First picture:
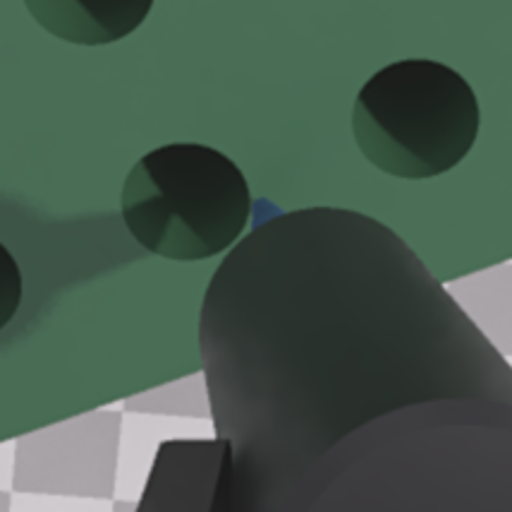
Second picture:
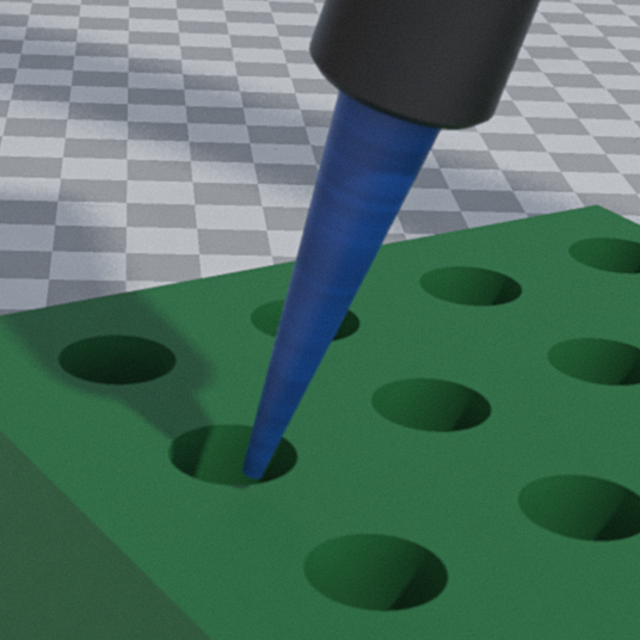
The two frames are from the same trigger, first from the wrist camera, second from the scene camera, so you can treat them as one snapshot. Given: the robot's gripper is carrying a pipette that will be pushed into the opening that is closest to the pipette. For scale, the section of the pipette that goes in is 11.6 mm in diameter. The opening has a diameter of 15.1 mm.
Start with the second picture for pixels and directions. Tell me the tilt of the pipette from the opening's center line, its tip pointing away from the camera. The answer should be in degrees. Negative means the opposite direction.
6.1
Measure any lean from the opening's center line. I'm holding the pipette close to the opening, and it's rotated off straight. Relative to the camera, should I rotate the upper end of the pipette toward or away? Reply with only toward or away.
away
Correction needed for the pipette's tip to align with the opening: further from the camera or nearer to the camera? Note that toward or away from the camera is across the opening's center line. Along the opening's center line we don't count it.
further
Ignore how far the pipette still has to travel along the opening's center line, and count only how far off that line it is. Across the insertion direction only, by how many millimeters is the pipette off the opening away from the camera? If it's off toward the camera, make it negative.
-9 mm
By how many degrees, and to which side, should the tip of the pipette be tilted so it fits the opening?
14.9° to the right
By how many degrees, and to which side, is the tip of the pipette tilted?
14.9° to the left
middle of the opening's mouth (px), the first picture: [186, 202]
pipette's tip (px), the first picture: [262, 207]
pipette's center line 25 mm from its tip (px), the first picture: [285, 256]
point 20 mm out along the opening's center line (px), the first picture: [164, 283]
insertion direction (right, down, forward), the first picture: [-0.09, -0.26, 0.96]
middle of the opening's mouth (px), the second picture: [233, 453]
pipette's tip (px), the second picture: [252, 471]
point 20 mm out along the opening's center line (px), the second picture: [241, 295]
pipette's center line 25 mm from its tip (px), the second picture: [323, 283]
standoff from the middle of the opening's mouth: 3 mm
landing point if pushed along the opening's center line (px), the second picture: [251, 491]
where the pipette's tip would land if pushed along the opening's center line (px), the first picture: [263, 198]
